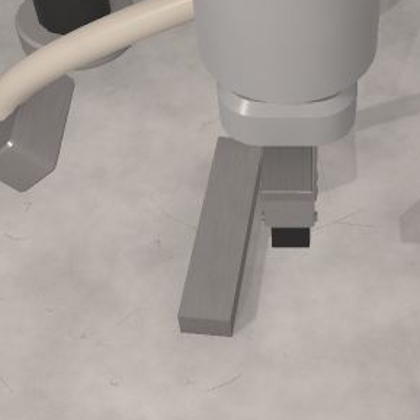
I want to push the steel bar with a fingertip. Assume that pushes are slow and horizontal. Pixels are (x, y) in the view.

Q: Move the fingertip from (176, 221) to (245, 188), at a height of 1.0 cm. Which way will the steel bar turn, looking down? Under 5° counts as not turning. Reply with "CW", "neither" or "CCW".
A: CW
